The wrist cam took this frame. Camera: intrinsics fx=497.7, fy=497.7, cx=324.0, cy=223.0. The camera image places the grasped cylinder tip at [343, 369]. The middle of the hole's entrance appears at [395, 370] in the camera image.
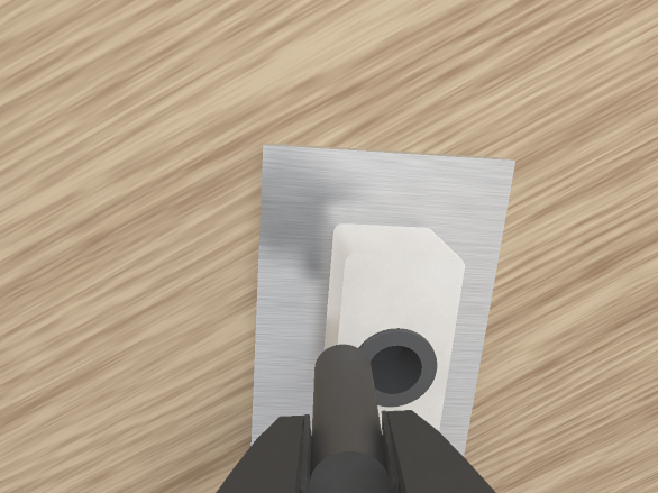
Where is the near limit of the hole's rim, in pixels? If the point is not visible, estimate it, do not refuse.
[388, 347]
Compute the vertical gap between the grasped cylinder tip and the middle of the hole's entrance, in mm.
12 mm
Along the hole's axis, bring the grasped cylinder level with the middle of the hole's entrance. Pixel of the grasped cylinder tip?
[338, 351]
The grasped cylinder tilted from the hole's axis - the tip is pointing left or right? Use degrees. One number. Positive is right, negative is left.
5
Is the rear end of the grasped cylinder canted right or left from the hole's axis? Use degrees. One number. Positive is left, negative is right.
5
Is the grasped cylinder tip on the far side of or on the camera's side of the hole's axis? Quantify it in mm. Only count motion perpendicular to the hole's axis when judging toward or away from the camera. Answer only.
camera's side, 14 mm
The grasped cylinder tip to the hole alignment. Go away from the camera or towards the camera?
away
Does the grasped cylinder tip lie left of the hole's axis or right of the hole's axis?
left
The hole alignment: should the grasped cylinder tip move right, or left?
right
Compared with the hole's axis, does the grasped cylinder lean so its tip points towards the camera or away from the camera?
away
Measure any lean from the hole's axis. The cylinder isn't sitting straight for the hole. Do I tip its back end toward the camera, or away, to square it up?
Away
